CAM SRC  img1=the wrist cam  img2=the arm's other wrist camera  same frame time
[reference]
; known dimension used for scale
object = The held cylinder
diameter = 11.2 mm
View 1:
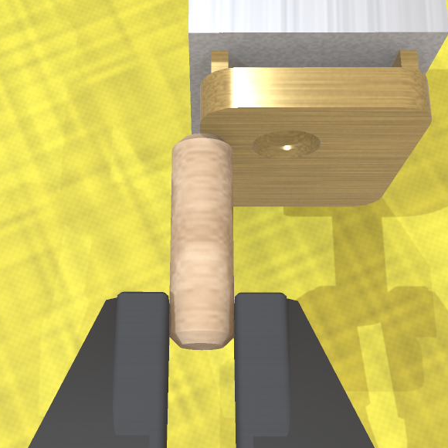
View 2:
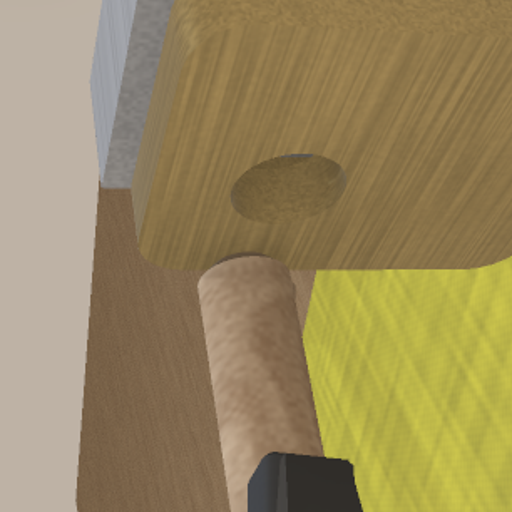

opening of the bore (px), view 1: (286, 145)
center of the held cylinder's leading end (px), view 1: (202, 142)
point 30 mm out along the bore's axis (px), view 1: (291, 301)
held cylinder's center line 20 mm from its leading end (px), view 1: (201, 244)
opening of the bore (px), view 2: (288, 190)
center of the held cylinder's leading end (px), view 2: (242, 269)
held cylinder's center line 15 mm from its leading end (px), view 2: (260, 379)
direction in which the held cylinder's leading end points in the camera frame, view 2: [-0.15, -0.89, 0.42]
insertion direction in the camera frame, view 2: [-0.15, -0.89, 0.42]
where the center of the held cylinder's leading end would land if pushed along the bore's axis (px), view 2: (241, 268)
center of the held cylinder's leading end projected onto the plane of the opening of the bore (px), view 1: (202, 141)

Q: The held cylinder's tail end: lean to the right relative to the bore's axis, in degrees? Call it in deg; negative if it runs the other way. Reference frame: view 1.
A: 0

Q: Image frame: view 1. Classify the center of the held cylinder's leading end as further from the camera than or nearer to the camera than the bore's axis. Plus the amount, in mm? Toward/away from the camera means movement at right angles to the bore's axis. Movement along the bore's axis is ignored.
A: 3 mm nearer

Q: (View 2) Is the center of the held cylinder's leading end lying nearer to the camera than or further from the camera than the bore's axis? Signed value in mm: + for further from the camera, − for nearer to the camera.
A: 14

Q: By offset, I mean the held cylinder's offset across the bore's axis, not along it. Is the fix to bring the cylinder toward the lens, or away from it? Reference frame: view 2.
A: Toward the lens, 14 mm.
